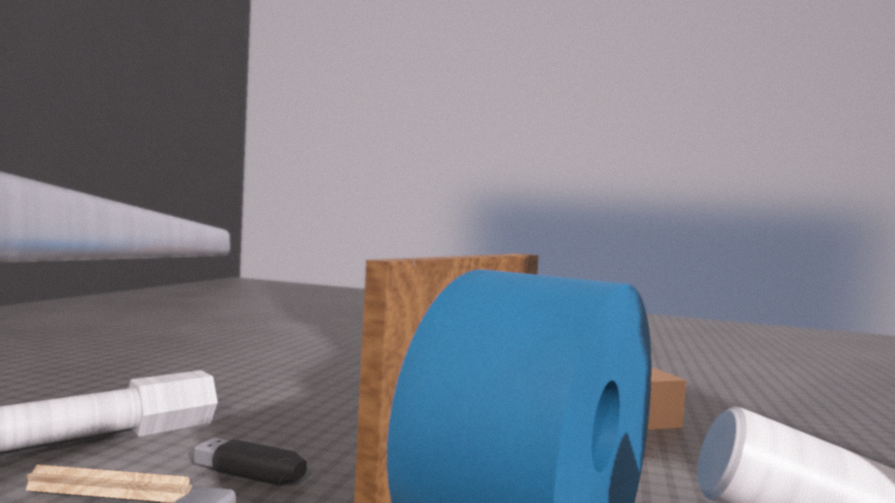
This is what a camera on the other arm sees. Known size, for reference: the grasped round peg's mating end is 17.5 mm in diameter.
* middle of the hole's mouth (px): (606,425)
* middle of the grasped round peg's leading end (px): (716,449)
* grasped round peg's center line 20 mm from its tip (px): (827,495)
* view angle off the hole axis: 75 degrees
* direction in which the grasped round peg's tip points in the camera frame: [-0.92, -0.36, 0.15]
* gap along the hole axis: 20.5 mm
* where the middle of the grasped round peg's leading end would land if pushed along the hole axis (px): (605,424)
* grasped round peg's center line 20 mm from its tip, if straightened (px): (846,478)
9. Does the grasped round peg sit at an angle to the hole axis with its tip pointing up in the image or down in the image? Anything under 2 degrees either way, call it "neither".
up
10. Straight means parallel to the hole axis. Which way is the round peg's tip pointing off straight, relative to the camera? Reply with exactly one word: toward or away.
toward
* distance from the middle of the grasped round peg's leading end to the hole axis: 1.0 mm
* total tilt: 28 degrees
